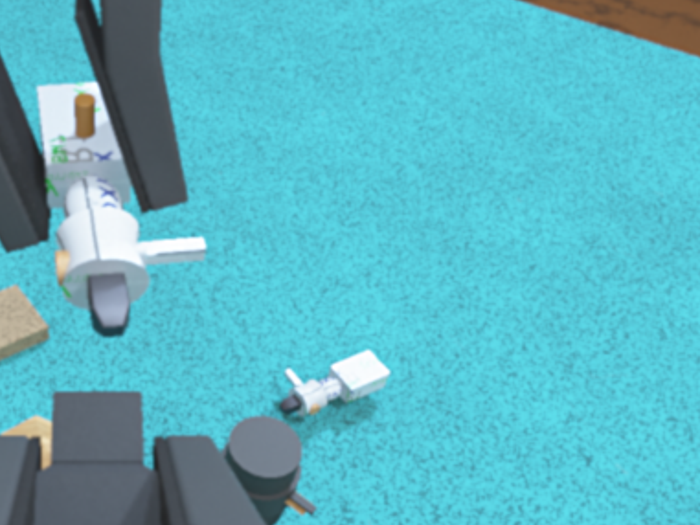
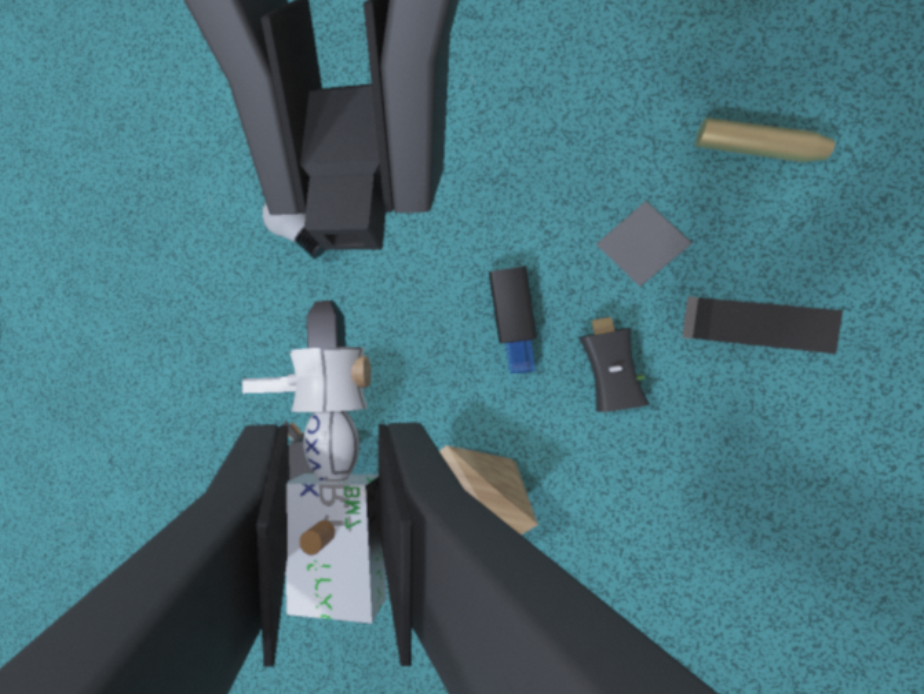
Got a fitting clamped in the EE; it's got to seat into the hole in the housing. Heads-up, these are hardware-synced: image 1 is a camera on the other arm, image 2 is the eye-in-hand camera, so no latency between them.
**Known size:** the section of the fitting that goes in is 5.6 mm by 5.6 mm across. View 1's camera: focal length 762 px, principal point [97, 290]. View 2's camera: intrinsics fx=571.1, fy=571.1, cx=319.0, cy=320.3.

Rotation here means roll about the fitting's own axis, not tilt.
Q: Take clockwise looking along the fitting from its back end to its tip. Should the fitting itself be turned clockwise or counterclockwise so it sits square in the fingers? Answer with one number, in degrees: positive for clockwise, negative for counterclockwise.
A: +18.5
